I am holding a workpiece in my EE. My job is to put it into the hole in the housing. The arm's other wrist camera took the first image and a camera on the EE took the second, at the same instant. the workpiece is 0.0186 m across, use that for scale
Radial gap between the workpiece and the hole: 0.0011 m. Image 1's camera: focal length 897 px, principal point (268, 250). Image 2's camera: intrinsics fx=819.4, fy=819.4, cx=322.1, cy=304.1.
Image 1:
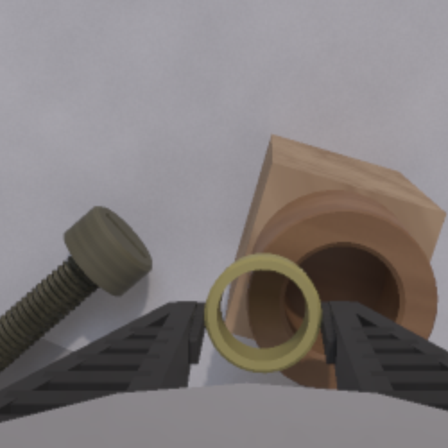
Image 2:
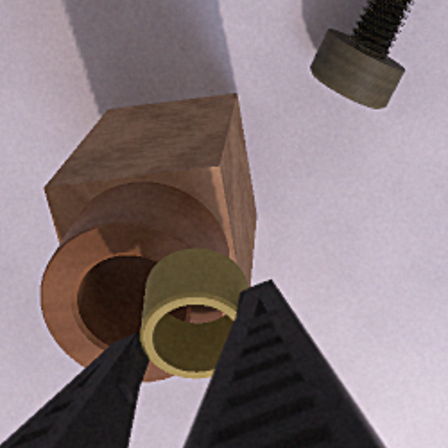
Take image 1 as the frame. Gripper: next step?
Swing the workpiece's rear end 10.0° away from the camera, pivoting on its leading end. Shift the workpiece 13.8 mm right and 2.6 mm away from the camera. Then push it straight in.
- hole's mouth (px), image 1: (342, 303)
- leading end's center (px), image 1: (263, 306)
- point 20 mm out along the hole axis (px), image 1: (352, 338)
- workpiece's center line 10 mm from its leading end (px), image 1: (263, 312)
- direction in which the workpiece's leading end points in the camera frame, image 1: [0.00, -0.04, 1.00]
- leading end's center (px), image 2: (197, 291)
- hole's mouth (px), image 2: (131, 307)
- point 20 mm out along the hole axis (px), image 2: (111, 361)
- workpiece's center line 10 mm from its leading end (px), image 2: (196, 324)
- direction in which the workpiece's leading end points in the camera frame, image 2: [-0.11, -0.59, 0.80]
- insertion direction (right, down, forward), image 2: [-0.04, -0.45, 0.89]
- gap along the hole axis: 3.9 mm
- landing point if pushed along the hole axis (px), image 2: (199, 282)
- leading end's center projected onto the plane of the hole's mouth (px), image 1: (263, 300)
